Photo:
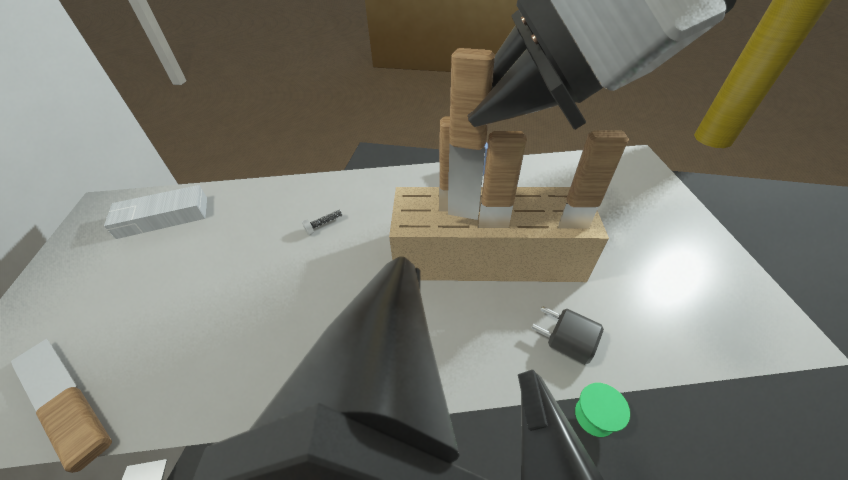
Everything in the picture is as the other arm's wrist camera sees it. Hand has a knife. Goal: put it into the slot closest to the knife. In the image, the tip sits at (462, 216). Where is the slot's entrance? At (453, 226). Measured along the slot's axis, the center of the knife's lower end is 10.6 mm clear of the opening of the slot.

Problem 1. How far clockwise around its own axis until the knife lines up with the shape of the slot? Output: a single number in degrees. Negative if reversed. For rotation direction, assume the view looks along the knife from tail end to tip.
-15
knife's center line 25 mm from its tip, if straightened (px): (464, 192)
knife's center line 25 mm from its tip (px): (464, 191)
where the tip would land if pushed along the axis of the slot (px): (462, 226)
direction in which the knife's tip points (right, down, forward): [0.02, 0.72, 0.70]
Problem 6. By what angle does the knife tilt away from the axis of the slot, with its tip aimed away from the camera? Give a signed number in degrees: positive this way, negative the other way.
-3
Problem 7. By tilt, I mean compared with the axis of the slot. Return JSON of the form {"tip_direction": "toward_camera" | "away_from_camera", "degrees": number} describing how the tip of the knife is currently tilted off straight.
{"tip_direction": "toward_camera", "degrees": 3}
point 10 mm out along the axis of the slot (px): (454, 217)
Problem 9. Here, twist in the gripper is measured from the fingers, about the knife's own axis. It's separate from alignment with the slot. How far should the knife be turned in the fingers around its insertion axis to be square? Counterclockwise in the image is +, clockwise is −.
15°
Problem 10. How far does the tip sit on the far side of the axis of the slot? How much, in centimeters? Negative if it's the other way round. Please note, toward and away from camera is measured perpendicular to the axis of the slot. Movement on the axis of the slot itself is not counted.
0.1
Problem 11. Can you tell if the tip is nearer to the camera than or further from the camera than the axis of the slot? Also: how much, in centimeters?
0.1 cm further
